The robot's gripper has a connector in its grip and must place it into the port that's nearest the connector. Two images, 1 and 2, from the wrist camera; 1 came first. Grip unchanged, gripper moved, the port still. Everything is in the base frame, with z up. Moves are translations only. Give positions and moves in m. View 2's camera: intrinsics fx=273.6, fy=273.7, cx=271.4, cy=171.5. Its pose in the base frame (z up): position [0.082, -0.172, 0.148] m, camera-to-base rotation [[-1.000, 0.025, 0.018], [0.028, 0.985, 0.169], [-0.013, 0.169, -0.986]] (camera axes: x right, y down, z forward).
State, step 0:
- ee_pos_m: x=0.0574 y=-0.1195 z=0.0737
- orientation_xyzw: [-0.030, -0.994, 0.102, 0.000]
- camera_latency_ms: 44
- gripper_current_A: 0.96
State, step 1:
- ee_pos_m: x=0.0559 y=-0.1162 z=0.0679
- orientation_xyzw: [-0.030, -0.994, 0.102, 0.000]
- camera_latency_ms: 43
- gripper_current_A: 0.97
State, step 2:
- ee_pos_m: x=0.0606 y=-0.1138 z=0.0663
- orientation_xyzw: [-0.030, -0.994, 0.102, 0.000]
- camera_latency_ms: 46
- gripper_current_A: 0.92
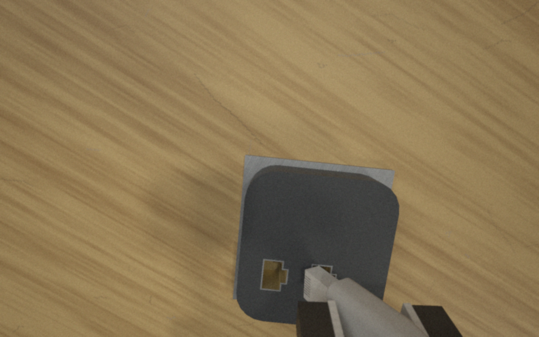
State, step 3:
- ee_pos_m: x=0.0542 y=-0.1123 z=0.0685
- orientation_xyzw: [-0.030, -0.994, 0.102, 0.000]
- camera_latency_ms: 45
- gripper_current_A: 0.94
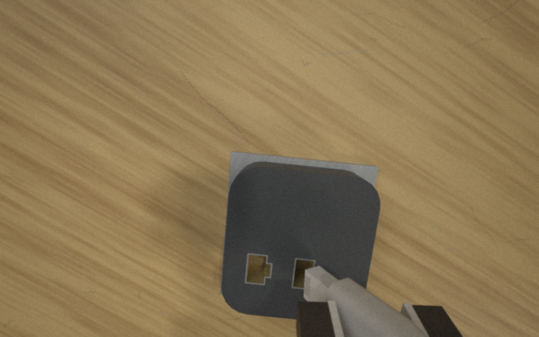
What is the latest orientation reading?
[-0.030, -0.994, 0.102, 0.000]

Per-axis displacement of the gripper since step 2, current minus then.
x=-0.0064 y=0.0015 z=0.0022

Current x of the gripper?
0.0542

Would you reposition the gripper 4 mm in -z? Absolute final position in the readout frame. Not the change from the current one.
x=0.0542 y=-0.1123 z=0.0645

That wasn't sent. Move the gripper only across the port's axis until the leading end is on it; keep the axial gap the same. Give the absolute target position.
x=0.0566 y=-0.1124 z=0.0685
